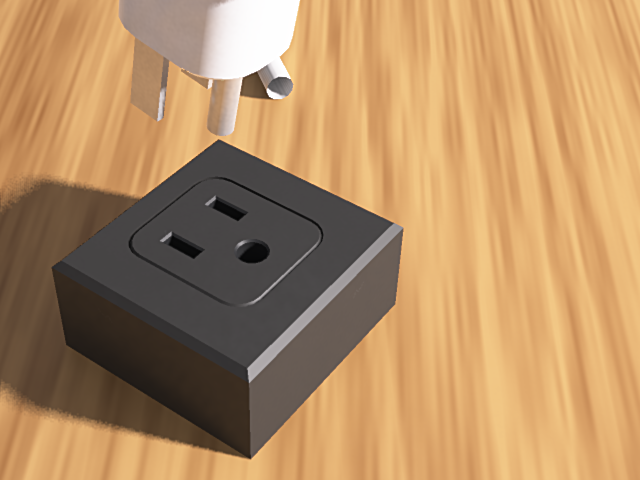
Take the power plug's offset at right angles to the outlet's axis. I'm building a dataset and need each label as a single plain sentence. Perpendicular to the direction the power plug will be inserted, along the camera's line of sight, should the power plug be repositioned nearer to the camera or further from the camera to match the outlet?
It should be repositioned nearer to the camera.
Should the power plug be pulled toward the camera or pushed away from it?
pulled
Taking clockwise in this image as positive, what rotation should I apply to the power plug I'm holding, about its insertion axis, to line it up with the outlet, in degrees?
-1.9°
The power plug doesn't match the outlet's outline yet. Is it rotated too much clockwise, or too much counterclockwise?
It's rotated too much clockwise.
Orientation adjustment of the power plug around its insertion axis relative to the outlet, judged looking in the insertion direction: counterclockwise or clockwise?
counterclockwise
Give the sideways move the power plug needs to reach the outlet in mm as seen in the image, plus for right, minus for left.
+4.6 mm
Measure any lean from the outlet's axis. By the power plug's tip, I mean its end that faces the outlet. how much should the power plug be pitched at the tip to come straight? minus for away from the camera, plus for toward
+5.8°
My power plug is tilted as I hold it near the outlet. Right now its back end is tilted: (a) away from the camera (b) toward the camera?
b
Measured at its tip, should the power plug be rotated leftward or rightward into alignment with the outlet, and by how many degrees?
Rightward, 8.1°
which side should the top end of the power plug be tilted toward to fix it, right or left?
left
